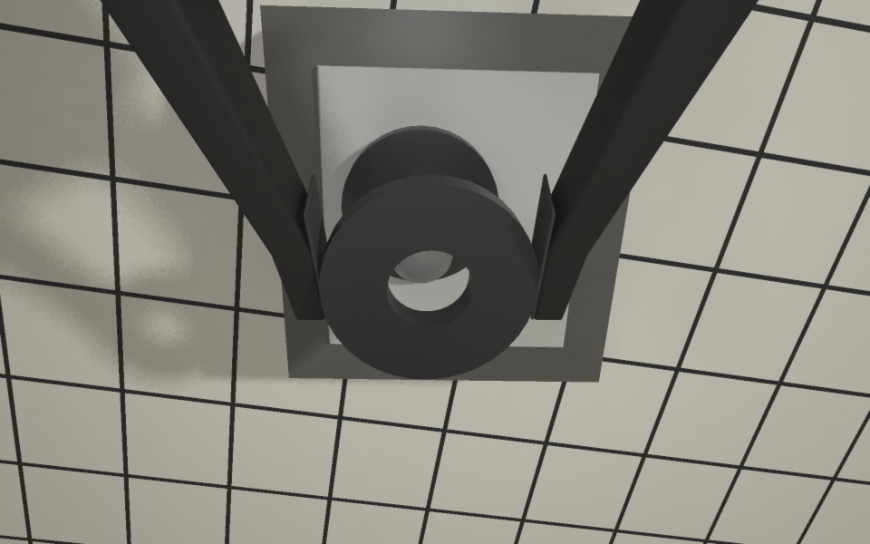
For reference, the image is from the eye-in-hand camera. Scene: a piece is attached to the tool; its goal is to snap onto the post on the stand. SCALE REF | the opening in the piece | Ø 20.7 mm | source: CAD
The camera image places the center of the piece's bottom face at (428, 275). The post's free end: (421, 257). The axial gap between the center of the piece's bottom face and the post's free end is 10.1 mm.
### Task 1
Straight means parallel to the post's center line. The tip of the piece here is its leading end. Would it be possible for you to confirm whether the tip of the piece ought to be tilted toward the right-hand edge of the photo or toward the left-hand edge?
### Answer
It ought to be tilted toward the right-hand edge.

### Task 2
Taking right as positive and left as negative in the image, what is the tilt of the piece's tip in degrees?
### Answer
-2.7°

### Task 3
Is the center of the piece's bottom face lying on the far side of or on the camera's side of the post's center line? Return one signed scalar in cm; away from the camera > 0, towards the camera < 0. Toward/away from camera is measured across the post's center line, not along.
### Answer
+0.10

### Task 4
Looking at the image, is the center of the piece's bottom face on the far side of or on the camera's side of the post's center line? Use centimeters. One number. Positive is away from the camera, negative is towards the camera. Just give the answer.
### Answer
+0.10

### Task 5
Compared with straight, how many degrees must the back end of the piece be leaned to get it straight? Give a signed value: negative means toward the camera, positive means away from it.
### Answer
-3.7°

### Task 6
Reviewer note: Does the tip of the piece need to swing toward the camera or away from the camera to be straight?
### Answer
The tip needs to swing 3.7° away from the camera.
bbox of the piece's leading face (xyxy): [322, 174, 531, 361]
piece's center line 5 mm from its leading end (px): (429, 284)
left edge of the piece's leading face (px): (322, 280)
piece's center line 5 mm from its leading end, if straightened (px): (428, 283)
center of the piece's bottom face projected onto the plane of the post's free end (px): (427, 260)
